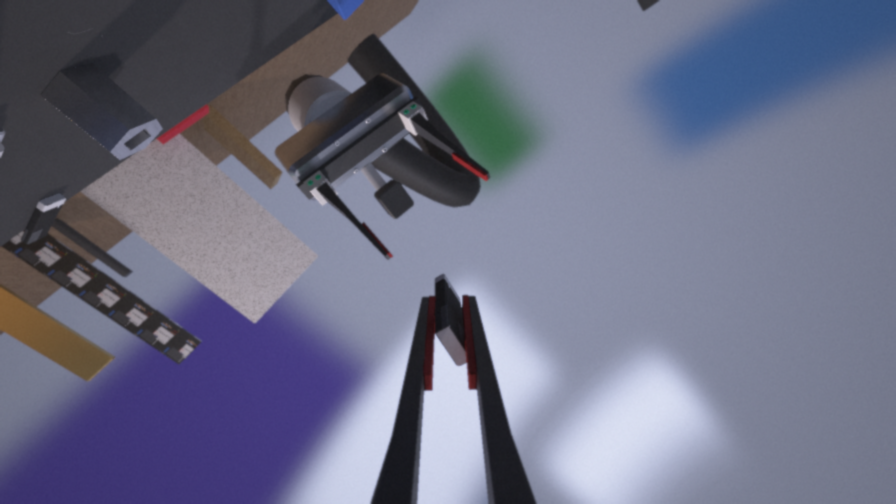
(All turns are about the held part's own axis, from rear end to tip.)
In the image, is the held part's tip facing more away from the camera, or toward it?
Away
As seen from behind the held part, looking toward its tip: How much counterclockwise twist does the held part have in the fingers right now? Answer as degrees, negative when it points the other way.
29
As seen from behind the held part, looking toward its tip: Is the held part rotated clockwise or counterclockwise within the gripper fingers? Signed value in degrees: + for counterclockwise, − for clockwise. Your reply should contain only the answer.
29
